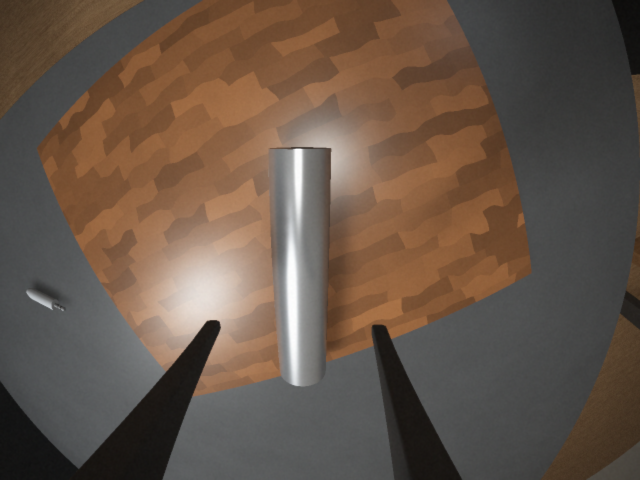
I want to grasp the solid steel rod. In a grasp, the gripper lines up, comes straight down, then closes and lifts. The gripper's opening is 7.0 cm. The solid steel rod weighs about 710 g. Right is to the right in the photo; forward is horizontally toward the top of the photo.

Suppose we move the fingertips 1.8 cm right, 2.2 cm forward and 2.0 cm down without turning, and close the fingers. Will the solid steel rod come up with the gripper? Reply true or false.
false

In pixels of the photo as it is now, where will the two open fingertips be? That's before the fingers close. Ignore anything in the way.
[262, 265] and [406, 266]

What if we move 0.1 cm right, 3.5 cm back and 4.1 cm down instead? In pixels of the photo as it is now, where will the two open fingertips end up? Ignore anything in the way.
[249, 332] and [360, 334]
